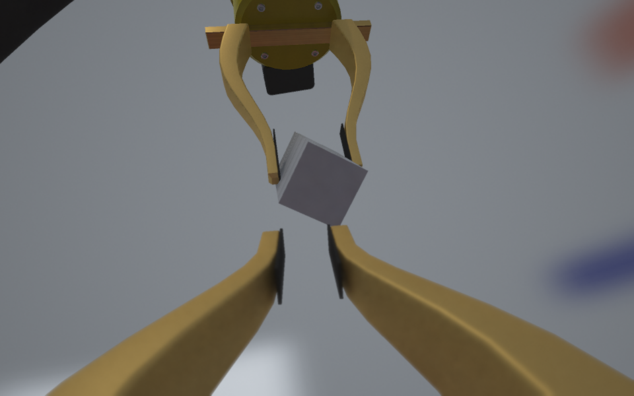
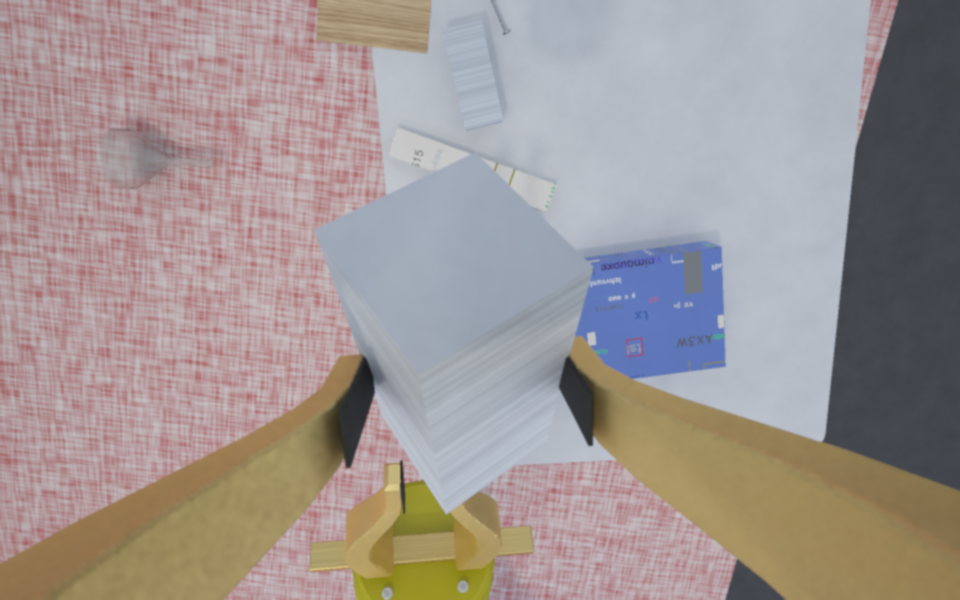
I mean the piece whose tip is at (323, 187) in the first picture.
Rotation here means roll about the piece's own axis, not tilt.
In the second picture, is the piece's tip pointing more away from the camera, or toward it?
Away
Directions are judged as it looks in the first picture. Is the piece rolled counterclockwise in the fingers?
No
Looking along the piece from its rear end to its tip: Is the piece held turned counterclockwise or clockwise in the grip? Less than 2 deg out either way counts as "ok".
Counterclockwise
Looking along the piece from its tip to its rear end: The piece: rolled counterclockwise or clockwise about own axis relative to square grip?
Clockwise
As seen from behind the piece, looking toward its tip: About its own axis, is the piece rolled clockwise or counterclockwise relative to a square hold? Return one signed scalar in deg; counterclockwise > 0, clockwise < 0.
30
